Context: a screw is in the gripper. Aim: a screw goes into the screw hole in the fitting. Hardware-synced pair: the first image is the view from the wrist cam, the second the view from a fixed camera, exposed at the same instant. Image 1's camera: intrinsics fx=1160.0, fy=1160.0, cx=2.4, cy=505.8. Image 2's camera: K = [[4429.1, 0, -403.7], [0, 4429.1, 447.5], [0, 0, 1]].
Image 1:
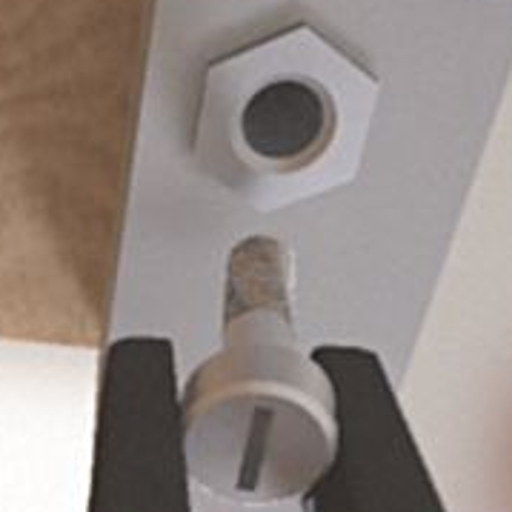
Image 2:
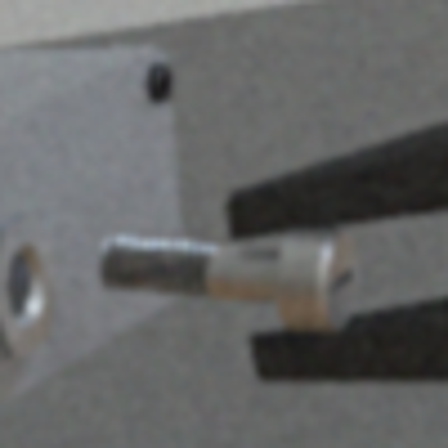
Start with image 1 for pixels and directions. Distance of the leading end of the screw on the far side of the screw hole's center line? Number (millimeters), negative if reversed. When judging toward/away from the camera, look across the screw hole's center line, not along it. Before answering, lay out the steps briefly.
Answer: Image 1: tip at (260, 262), screw hole at (282, 125)
Image 2: tip at (107, 263), screw hole at (25, 285)
Let g be the gap along the axis, d the offset away from image 1's camera, and s the offset to the right in image 1
s ≈ -5.0 mm
In image 1 it looks 14.7 mm out along the axis: 0.4 g + 0.92 d + 0.04 s = 14.7
In image 2 it looks 12.1 mm out along the axis: 0.9 g + 0.36 d - 0.24 s = 12.1
Solving: g = 6.8 mm, d = 13.2 mm
Final answer: 13.2

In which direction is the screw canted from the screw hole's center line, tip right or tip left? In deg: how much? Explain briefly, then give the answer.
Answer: Tip at (260, 262)
30 mm back along its center line: (256, 411)
If it were straight, that would be at (279, 410)
The difference has a component of 23.0 px left
At about 10.26 px/mm, that's 23.0 / 10.26 = 2.2 mm
Its back end leans asin(2.2 / 30) = 4° that way, so its tip points right
Final answer: 4° right
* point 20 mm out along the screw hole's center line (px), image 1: (297, 203)
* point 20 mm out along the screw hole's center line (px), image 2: (151, 286)
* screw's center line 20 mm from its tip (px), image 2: (234, 273)
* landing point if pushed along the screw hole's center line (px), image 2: (65, 263)
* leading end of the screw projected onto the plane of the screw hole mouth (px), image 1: (256, 235)
